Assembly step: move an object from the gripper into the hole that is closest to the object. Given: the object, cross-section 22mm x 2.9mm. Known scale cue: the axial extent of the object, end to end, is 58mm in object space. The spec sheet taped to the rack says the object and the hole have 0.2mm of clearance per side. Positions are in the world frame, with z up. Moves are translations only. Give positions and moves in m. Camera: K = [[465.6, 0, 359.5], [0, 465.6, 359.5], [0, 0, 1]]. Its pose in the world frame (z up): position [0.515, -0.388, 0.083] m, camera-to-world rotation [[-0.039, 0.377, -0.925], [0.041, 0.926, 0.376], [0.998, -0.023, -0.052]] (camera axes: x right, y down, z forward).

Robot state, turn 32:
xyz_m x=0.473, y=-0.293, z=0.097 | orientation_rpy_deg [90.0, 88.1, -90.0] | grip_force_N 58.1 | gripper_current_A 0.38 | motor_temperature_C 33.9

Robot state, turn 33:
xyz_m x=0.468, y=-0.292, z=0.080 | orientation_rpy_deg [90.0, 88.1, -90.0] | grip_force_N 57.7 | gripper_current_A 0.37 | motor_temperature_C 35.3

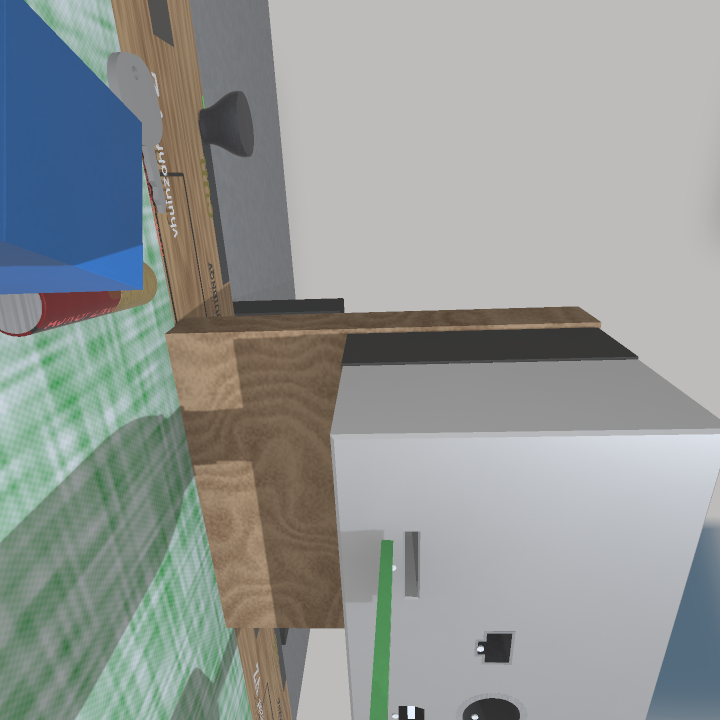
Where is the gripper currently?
x=0.468, y=-0.292, z=0.080
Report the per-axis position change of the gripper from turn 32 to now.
x=-0.005, y=0.001, z=-0.017
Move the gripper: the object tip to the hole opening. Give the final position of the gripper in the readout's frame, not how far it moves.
x=0.465, y=-0.291, z=0.086
